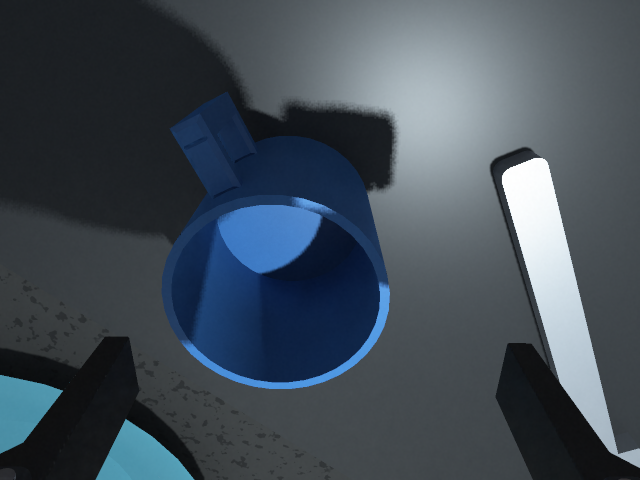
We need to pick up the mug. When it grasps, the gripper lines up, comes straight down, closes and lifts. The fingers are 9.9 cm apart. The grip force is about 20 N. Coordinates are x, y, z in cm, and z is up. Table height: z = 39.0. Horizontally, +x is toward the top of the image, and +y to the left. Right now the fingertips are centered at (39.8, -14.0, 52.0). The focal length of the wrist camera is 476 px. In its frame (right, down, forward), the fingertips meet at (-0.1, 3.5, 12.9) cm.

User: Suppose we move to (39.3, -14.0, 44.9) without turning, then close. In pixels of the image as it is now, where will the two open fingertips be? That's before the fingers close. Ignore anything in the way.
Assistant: (199, 258) and (441, 262)

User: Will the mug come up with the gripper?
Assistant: No.
